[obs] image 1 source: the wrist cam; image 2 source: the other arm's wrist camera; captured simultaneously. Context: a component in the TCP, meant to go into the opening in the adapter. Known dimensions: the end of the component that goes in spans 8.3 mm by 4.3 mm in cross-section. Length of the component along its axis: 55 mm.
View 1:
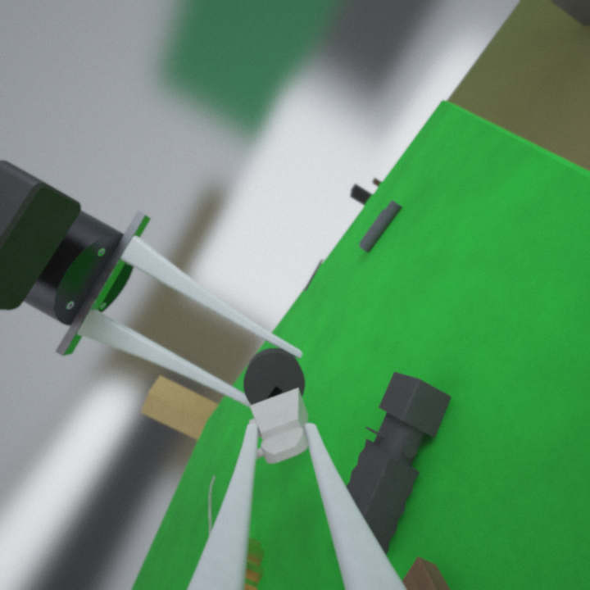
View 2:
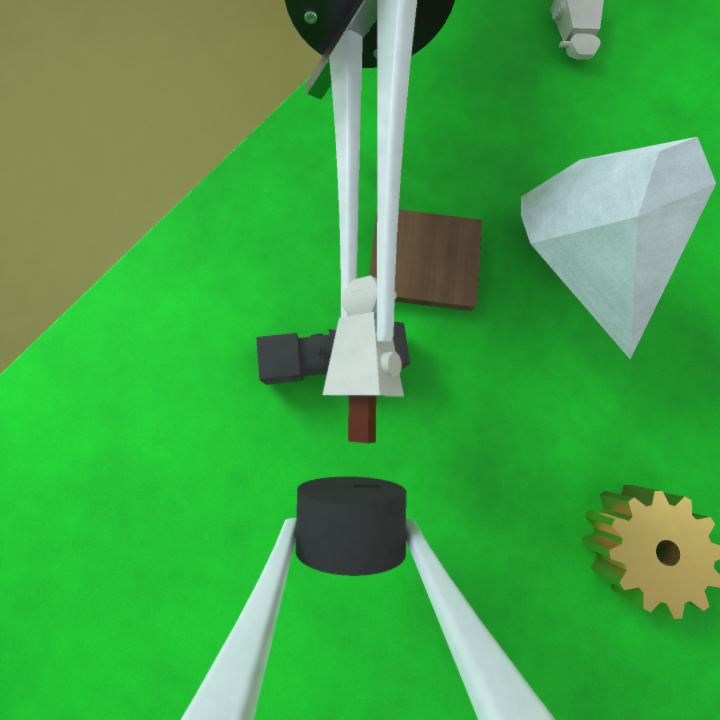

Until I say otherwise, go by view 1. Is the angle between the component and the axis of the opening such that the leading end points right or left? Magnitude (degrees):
left, 2°
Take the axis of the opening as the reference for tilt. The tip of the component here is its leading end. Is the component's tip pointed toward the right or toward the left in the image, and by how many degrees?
Toward the left, 2°
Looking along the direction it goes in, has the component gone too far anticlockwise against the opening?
No
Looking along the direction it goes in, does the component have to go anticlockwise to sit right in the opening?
Yes
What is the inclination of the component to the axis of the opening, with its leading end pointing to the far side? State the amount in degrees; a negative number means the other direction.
-1
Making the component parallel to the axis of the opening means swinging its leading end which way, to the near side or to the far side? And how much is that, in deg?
far side, 1°
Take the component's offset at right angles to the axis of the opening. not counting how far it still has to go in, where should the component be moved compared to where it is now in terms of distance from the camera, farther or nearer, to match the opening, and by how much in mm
farther, 1.6 mm
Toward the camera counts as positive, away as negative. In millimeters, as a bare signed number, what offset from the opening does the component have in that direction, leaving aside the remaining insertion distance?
1.6
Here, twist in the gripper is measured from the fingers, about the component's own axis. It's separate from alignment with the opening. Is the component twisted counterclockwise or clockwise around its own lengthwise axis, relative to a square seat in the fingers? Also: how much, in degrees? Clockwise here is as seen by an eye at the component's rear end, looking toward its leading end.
counterclockwise, 20°
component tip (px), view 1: (277, 399)
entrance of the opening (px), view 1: (274, 395)
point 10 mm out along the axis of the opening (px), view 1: (274, 400)
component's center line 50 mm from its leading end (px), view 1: (284, 446)
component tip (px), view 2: (361, 442)
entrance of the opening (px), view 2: (367, 486)
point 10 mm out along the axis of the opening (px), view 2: (367, 454)
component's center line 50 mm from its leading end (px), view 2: (364, 293)
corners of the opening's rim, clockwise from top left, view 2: (354, 483), (381, 484), (381, 488), (353, 487)
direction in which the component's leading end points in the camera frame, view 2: [-0.02, 0.99, -0.12]
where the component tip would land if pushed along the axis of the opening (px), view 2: (361, 485)
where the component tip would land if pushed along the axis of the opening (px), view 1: (276, 391)
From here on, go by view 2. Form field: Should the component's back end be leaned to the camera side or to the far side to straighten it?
The back end should be leaned 2° to the camera side.
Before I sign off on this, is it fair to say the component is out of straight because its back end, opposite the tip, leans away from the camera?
Yes
